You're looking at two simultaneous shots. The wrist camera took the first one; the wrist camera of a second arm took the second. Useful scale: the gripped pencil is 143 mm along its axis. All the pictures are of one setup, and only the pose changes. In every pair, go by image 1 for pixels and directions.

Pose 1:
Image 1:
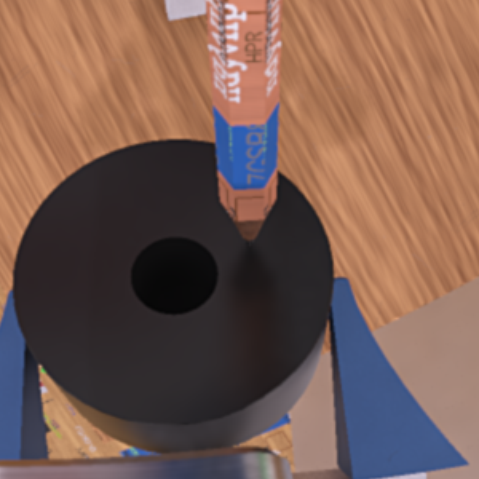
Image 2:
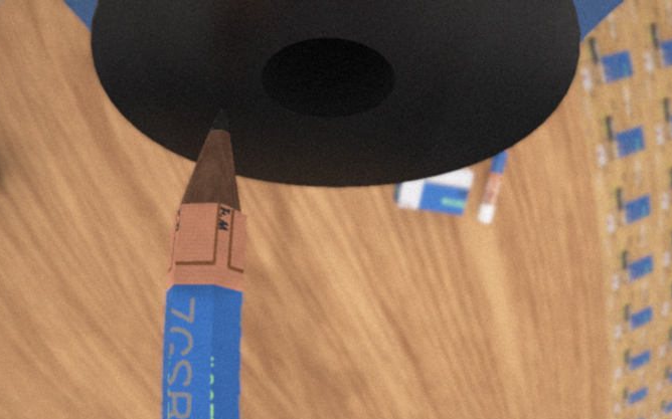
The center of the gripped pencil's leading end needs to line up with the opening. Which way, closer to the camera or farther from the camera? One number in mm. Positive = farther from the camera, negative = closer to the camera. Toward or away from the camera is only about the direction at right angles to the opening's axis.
-5.4

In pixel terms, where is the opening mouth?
(174, 274)

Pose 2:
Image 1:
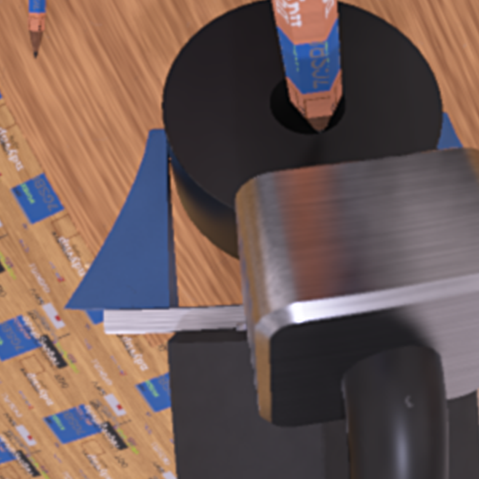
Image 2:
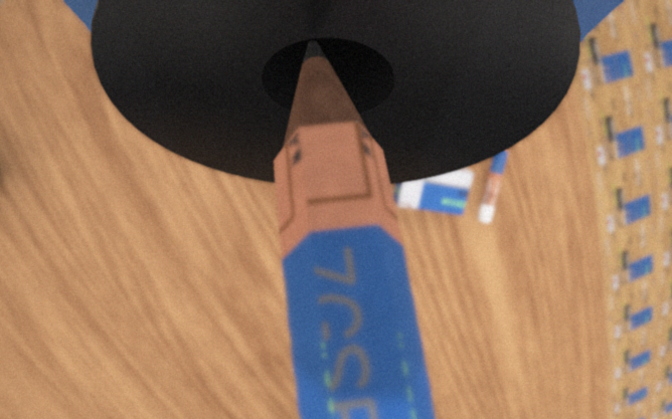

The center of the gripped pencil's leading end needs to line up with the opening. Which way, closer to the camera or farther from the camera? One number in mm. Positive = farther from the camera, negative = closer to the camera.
8.7

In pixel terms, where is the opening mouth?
(307, 102)

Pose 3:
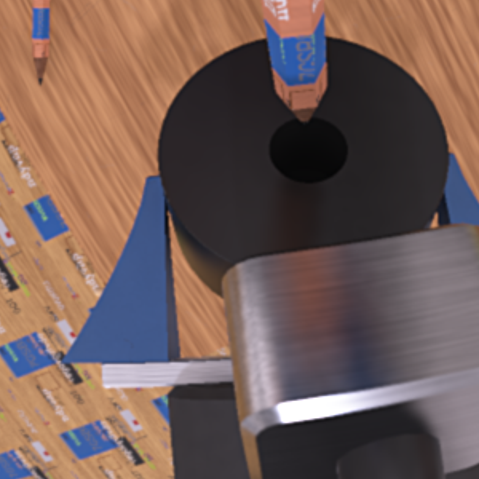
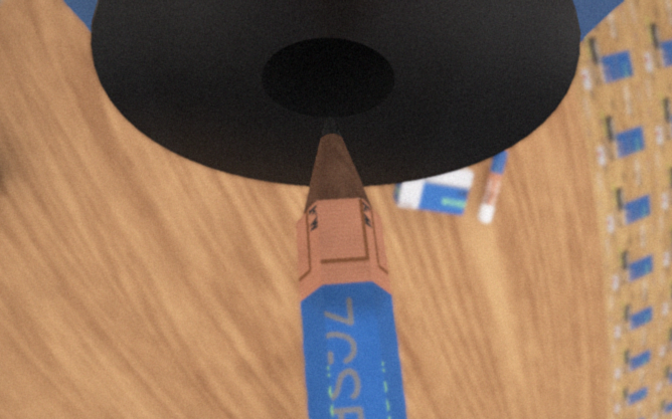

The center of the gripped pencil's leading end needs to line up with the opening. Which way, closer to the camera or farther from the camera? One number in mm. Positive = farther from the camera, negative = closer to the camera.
-5.7

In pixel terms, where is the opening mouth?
(308, 149)

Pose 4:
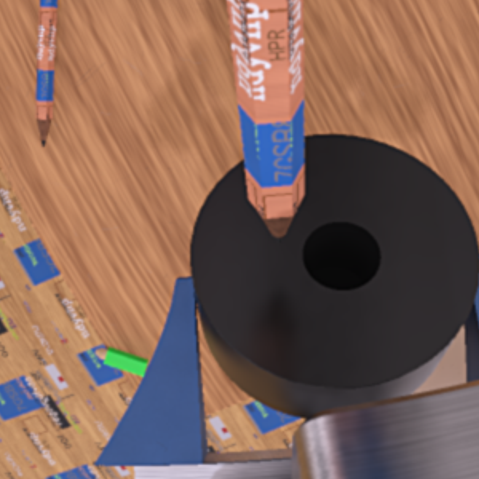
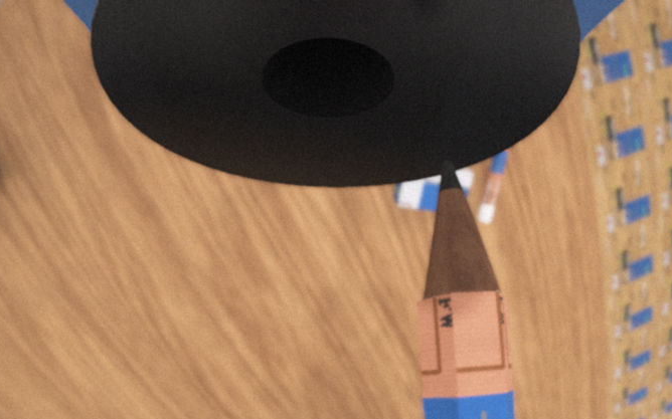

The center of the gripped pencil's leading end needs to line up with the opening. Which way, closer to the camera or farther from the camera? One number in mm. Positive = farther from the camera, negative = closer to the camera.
5.4

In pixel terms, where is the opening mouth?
(341, 255)

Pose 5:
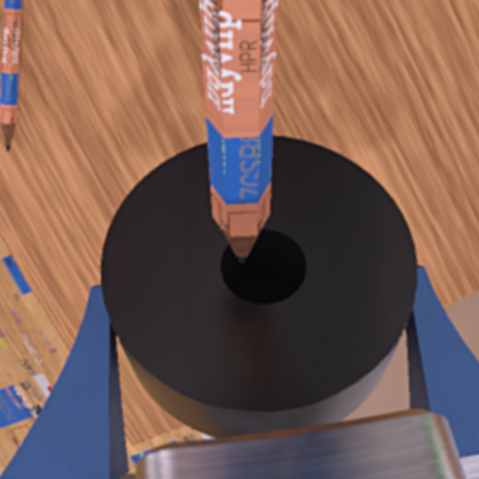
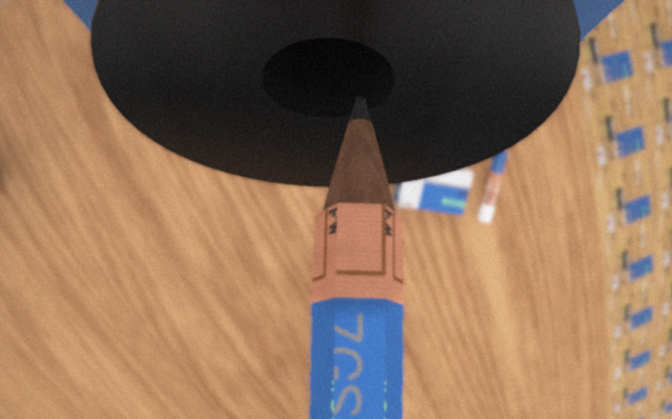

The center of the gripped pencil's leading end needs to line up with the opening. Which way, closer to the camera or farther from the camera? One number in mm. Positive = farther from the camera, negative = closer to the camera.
0.1

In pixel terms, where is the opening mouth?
(263, 265)

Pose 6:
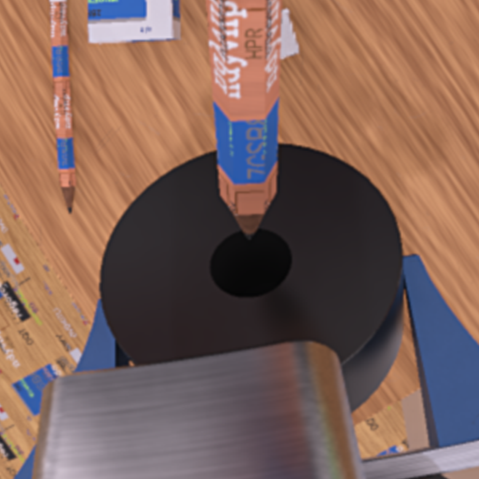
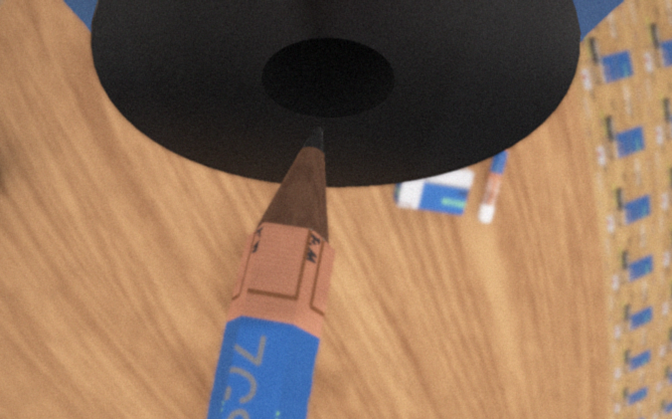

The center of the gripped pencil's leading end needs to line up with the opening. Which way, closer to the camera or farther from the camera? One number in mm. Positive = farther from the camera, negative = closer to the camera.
-1.7

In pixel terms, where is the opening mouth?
(250, 262)
